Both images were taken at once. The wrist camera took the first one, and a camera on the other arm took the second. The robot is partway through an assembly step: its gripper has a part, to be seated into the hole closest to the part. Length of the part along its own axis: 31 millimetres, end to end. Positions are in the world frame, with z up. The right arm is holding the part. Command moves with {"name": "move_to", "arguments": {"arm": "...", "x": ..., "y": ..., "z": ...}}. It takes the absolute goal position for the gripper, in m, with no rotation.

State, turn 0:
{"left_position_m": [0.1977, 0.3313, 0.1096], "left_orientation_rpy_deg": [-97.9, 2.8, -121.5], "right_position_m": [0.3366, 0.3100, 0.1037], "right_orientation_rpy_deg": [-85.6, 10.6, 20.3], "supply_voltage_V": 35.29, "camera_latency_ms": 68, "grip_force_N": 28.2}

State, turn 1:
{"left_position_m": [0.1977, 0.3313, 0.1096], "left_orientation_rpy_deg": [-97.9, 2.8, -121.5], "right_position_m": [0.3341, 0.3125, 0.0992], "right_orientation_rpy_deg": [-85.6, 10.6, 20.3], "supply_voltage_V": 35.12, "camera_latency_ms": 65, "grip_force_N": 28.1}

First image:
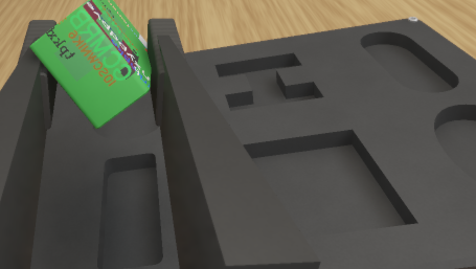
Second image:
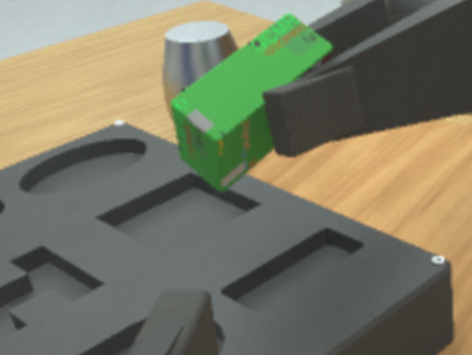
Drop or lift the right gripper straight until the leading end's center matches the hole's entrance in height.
{"name": "move_to", "arguments": {"arm": "right", "x": 0.3341, "y": 0.3125, "z": 0.0458}}

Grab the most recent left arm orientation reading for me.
[-97.9, 2.8, -121.5]

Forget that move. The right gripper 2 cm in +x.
{"name": "move_to", "arguments": {"arm": "right", "x": 0.3541, "y": 0.3125, "z": 0.0992}}
